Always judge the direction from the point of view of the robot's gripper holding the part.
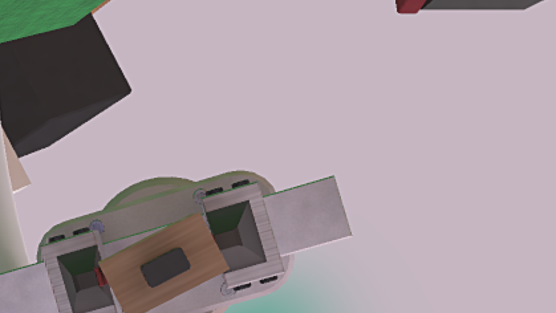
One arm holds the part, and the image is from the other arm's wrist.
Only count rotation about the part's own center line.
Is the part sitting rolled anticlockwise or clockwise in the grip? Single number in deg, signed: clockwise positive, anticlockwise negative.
11.3

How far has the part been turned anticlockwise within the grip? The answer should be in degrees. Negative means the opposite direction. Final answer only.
-11.3

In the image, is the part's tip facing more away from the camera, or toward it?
Toward
